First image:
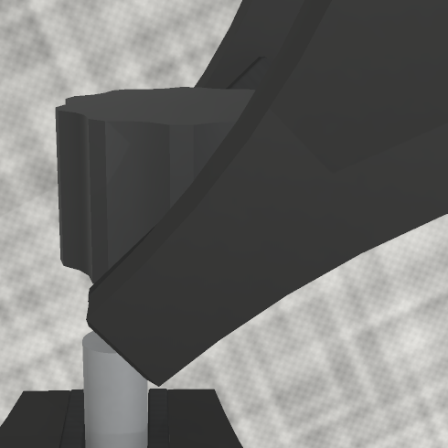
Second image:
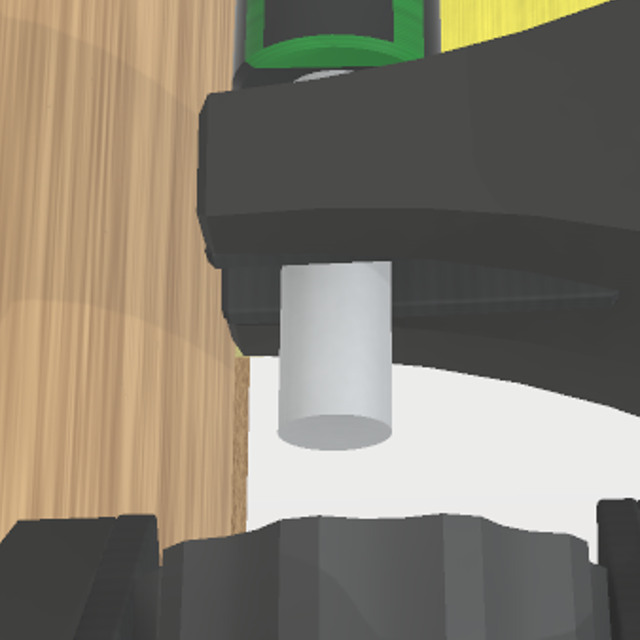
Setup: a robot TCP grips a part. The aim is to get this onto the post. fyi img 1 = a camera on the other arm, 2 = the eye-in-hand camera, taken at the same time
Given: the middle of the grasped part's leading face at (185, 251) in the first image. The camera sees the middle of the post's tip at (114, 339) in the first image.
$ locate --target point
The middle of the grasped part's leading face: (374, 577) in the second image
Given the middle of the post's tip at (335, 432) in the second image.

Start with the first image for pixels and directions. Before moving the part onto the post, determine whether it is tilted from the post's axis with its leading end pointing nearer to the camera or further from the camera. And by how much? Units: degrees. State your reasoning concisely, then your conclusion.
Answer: If it were straight, the part would be seen about 72° from end-on
It's seen about 72° from end-on
Its rear end leans 72 - 72 = 0°
Final answer: 0°

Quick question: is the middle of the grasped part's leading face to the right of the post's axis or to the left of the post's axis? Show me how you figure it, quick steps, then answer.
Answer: Leading end at (185, 251), post at (114, 339)
Gap along the axis ≈ 11.2 mm
Pushed straight on, it lands at (185, 348)
Its miss has a component of 70.8 px to the right
Scale that way ≈ 8.96 px/mm
Offset = 70.8 / 8.96 = 7.9 mm
Final answer: Right

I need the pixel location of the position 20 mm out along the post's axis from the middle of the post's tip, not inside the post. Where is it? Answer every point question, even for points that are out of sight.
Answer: (111, 166)

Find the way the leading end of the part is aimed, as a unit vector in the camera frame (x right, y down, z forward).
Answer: [0.00, 0.97, 0.23]

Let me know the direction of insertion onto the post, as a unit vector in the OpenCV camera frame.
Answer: [0.00, 0.97, 0.23]

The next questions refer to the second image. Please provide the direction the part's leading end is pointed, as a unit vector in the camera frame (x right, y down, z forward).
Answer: [-0.04, -0.87, 0.49]

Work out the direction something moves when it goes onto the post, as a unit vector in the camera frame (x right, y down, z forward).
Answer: [-0.03, -0.87, 0.49]

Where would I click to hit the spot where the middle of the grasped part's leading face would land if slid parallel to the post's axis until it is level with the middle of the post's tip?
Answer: (373, 389)
